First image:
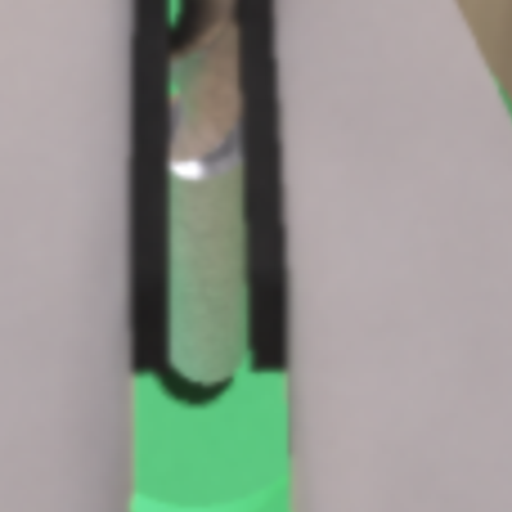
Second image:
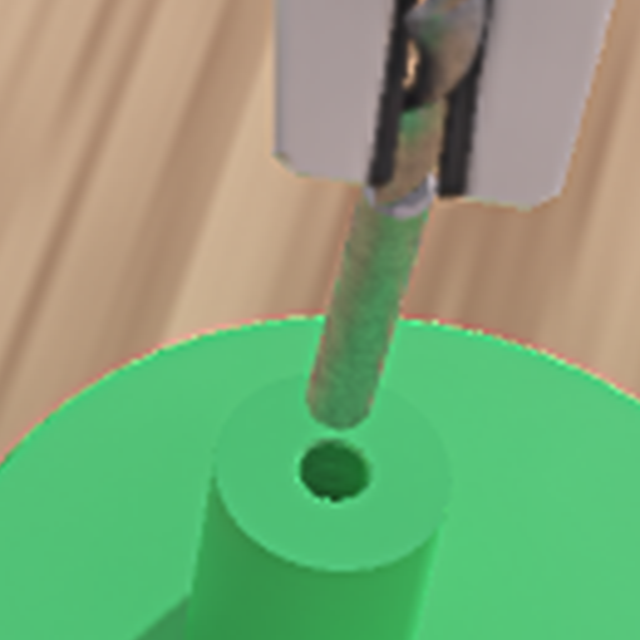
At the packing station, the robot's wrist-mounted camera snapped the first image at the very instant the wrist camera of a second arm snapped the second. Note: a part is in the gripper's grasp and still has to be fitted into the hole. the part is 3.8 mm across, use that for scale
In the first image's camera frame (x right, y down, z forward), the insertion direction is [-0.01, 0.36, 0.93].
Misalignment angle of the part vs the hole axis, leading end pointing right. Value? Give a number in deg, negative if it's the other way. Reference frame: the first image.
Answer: 1
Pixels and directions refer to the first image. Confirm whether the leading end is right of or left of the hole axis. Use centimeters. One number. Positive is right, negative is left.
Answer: 0.05
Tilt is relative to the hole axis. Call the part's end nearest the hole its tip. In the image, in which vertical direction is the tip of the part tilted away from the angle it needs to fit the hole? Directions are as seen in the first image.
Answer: Down
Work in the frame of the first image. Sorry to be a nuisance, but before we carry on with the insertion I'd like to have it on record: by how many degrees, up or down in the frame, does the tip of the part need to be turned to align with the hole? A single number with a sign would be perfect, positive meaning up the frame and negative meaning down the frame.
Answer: +11°
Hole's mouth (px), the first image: (196, 361)
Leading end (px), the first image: (207, 345)
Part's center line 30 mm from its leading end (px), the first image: (202, 86)
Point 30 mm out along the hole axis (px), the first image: (203, 270)
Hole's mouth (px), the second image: (333, 469)
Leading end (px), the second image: (338, 401)
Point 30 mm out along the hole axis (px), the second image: (402, 130)
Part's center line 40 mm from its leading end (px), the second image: (437, 47)
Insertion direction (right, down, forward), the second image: [-0.12, 0.73, 0.68]
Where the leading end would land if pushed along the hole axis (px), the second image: (324, 468)
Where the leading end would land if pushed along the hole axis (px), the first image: (206, 361)
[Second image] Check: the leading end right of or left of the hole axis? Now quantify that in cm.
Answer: Left, 0.05 cm
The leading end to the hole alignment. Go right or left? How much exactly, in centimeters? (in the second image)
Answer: Right, 0.05 cm
